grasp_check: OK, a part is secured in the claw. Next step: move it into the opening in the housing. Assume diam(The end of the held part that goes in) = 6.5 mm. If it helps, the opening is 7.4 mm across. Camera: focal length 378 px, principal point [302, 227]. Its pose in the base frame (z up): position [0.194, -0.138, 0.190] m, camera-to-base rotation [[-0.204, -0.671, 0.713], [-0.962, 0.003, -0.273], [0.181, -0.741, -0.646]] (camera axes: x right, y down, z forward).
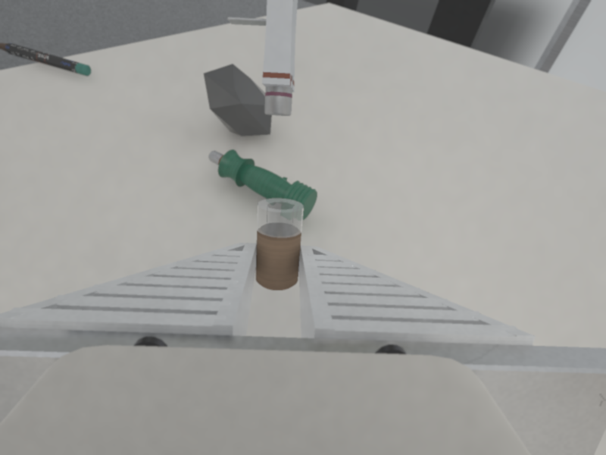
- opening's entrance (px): [280, 205]
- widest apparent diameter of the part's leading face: 27 px
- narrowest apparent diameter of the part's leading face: 2 px
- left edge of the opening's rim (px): [267, 204]
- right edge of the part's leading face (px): [291, 115]
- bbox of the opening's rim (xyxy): [267, 201, 293, 209]
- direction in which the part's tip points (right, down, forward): [-0.06, 0.98, 0.21]
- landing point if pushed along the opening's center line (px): [273, 209]

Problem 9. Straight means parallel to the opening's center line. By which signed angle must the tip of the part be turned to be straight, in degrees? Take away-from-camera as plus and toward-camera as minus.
+9°

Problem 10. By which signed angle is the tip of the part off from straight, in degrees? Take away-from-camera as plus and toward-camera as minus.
-9°

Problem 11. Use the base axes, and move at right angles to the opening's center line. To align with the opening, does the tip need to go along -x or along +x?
+x

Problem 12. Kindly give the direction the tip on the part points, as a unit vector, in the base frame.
[-0.49, 0.00, -0.87]

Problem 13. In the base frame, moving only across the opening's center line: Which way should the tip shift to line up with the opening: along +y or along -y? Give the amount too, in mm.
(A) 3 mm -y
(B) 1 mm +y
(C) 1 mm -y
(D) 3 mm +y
A

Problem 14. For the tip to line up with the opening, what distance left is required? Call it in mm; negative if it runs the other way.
-2

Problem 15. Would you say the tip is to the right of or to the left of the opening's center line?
left

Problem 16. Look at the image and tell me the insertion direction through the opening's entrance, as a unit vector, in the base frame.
[-0.36, -0.03, -0.93]

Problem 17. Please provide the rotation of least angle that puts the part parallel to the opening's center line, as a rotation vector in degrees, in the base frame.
[-1, -9, 1]

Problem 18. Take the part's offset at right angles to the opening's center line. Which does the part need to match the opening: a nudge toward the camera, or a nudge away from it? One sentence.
It needs a nudge away from the camera.
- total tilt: 9°
